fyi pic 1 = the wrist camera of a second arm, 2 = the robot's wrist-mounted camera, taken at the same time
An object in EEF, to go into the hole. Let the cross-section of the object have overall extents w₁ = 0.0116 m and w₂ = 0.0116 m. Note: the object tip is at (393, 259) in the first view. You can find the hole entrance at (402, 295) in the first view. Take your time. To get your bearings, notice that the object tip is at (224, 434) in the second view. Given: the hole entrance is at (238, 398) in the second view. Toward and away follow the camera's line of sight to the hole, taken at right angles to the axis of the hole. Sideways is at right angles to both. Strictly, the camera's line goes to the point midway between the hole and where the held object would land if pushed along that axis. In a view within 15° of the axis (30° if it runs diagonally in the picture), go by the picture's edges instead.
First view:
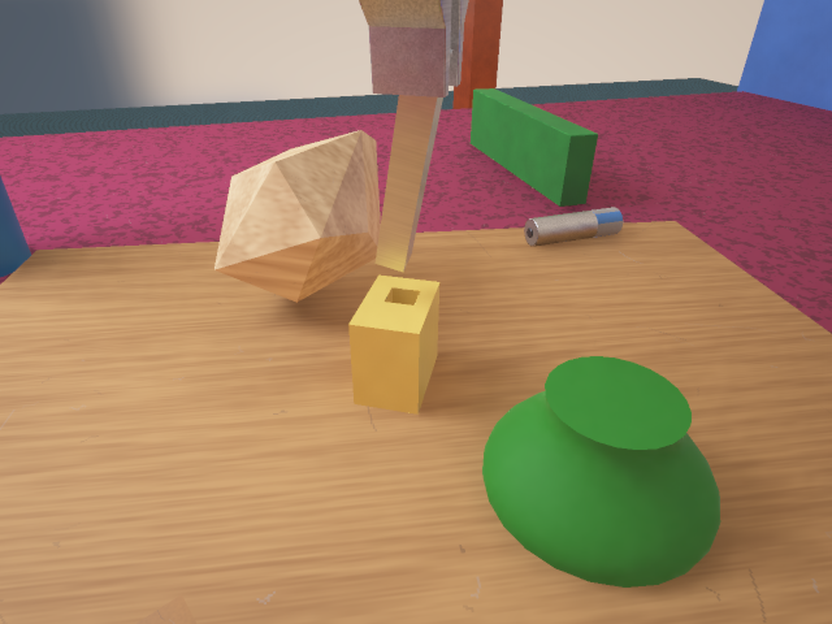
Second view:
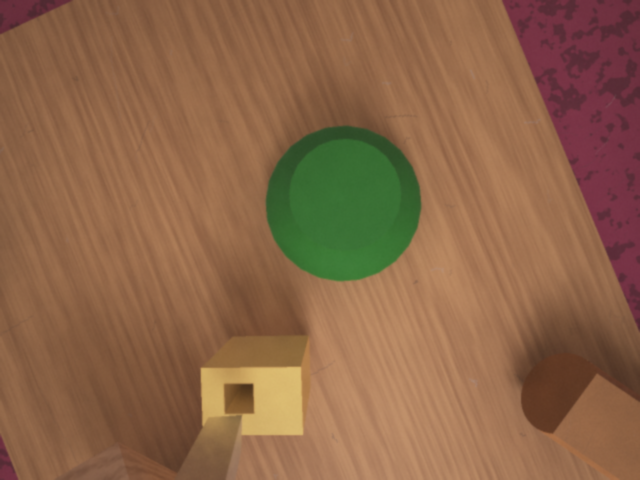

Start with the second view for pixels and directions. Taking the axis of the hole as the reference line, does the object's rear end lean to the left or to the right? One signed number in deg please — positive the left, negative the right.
-4
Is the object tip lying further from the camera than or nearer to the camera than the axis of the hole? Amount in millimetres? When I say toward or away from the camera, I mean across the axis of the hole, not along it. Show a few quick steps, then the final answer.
The second view: tip at (224, 434), hole at (238, 398)
The first view: tip at (393, 259), hole at (402, 295)
Let g be the gap along the axis, d the offset away from the second view's camera, and s the offset to the right in the second view
s ≈ 2.0 mm
In the second view it looks 11.3 mm out along the axis: 0.53 g + 0.85 d - 0.01 s = 11.3
In the first view it looks 14.6 mm out along the axis: 0.86 g + 0.36 d - 0.35 s = 14.6
Solving: g = 16.5 mm, d = 3.0 mm
Answer: Further, 3.0 mm
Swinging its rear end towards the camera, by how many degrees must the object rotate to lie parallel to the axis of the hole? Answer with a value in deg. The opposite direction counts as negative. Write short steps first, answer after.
Tip at (224, 434)
20 mm back along its center line: (214, 463)
If it were straight, that would be at (199, 479)
The difference has a component of 19.0 px nearer to the camera
At about 3.4 px/mm, that's 19.0 / 3.4 = 5.6 mm
Its rear end leans asin(5.6 / 20) = 16° that way, so its tip points further from the camera
Answer: -16
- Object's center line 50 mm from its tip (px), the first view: (413, 145)
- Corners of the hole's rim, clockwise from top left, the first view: (392, 287), (420, 290), (413, 305), (384, 301)
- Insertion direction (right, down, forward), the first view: [-0.01, 0.85, 0.53]
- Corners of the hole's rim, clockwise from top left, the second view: (223, 384), (253, 383), (254, 413), (224, 413)
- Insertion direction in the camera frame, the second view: [0.05, -0.01, 1.00]
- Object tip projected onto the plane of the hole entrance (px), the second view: (239, 407)
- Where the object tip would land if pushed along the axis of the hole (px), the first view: (394, 294)
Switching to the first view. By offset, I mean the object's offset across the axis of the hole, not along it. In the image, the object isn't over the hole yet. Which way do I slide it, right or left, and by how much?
Right, 3.6 mm
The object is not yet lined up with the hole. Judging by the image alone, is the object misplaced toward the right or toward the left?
Toward the left
